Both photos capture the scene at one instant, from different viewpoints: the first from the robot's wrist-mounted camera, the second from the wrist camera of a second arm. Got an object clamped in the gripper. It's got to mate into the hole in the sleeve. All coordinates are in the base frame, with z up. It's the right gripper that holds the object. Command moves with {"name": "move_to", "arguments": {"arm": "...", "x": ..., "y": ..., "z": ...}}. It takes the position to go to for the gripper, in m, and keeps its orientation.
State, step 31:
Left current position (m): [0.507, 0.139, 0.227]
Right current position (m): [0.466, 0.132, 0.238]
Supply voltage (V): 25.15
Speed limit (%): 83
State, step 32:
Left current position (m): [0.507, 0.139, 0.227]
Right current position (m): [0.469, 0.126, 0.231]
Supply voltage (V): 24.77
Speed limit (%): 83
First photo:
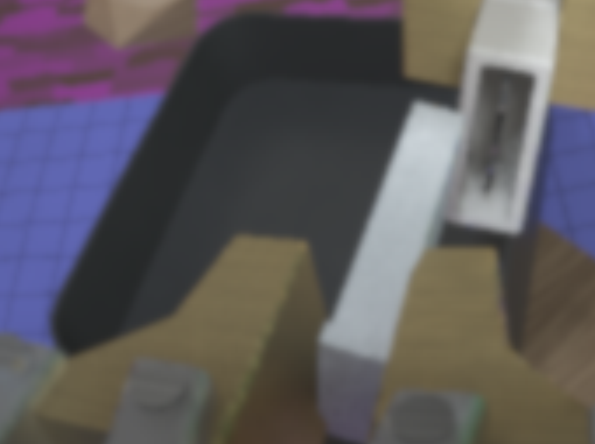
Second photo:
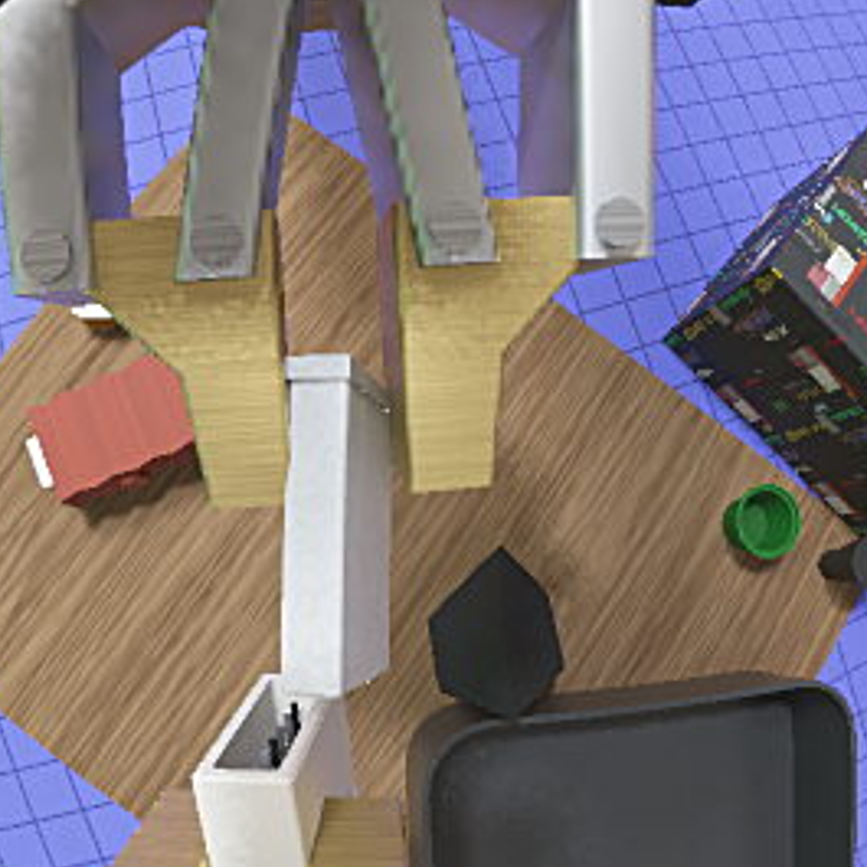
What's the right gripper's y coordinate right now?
0.126
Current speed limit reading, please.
83%
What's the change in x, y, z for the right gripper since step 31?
[0.003, -0.006, -0.007]
